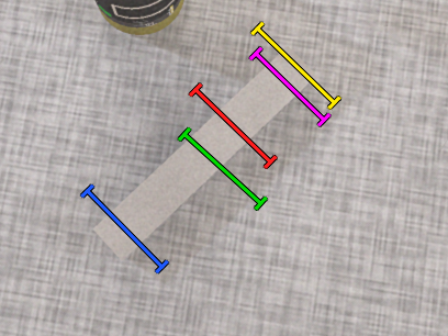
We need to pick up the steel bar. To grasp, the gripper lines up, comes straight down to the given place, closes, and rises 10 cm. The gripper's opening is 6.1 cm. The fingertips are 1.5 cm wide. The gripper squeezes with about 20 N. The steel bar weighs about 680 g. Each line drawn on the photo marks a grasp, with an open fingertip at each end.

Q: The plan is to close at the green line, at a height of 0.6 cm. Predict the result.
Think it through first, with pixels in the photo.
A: Open fingertips: [184, 134] and [260, 203]
Way in: clear.
The fingers overlap it by 1.8 cm from their tips.
Width at the pads: 2.3 cm
Once gripped, the pads press on it head-on.
Weight: about 680 g
Center of mass: [206, 153], 0.0 cm horizontally from the middle of where it's gripped
The pads can hold that.
Answer: It's held firmly, and lifts cleanly.
